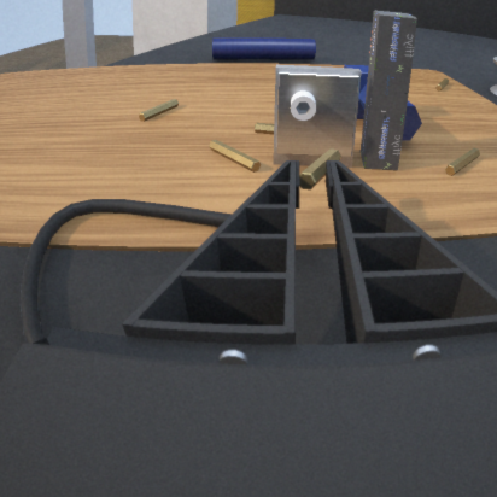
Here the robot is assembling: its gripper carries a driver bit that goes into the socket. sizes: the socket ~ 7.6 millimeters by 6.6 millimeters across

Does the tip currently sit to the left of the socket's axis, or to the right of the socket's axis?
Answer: right
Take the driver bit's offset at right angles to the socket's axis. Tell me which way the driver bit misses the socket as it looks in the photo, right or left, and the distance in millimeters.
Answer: Right, 11 millimeters
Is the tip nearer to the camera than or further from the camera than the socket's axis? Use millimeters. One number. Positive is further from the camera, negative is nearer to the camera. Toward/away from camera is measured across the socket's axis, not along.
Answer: 12
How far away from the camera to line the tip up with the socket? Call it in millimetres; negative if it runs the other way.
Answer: -12
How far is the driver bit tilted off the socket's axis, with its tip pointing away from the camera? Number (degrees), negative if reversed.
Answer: 13
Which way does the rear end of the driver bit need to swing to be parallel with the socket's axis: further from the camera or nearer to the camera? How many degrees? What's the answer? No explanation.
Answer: 13° further
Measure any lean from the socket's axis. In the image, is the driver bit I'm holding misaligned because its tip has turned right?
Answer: Yes
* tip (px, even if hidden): (333, 155)
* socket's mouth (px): (303, 108)
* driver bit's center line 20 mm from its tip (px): (321, 166)
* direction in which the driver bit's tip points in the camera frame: [0.28, -0.23, 0.93]
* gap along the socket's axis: 36 mm
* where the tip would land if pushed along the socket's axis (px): (328, 127)
